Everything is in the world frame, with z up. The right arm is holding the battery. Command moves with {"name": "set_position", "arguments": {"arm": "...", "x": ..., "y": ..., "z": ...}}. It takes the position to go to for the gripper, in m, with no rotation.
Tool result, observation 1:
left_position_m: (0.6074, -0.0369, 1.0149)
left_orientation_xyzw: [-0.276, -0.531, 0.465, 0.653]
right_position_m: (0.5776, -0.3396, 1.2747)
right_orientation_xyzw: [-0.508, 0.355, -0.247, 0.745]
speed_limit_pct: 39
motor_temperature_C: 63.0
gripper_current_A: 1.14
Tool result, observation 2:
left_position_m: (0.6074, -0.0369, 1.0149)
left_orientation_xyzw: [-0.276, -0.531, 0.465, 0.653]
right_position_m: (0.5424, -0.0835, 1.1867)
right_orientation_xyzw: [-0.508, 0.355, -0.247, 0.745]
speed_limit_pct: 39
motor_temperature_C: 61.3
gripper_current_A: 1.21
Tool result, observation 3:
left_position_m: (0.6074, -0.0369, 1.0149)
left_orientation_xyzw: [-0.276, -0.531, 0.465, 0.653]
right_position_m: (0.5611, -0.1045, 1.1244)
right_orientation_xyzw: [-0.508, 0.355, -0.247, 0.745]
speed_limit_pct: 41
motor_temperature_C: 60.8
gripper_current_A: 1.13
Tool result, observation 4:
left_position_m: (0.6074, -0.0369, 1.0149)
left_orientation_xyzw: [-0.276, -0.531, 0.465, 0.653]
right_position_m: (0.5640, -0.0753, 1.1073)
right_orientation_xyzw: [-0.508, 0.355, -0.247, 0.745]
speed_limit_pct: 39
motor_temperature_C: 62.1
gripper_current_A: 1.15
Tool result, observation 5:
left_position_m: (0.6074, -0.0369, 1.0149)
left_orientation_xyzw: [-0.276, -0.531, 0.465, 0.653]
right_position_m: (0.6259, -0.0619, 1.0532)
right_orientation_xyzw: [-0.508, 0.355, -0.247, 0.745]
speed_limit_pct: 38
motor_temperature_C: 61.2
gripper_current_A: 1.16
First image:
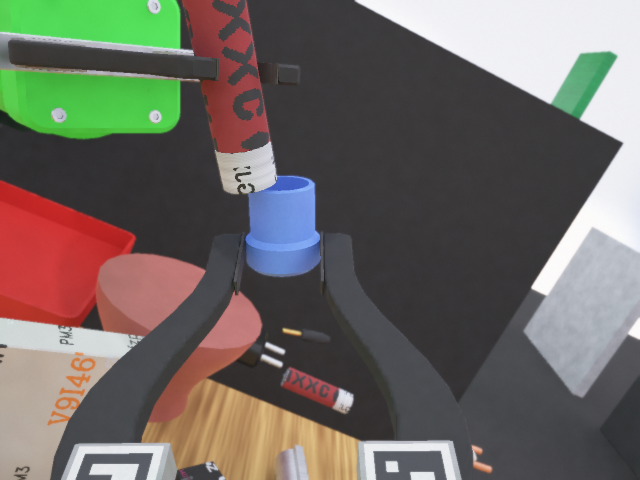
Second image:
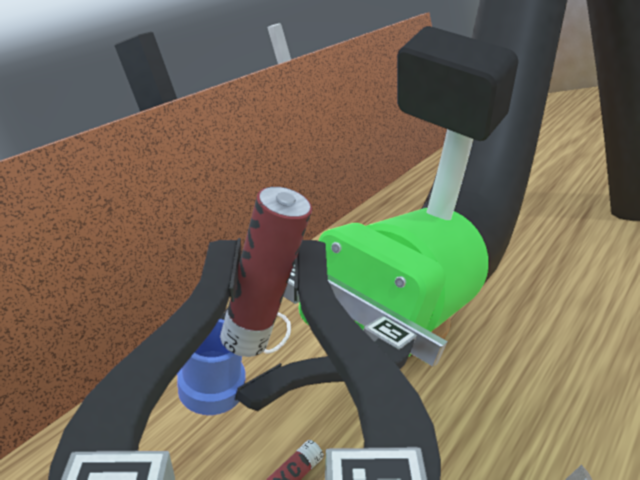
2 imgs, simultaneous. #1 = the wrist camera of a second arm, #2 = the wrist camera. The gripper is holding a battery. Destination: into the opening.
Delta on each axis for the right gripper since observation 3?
(0.0648, 0.0426, -0.0712)
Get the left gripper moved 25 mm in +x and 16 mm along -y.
{"name": "set_position", "arguments": {"arm": "left", "x": 0.6324, "y": -0.0529, "z": 1.0149}}
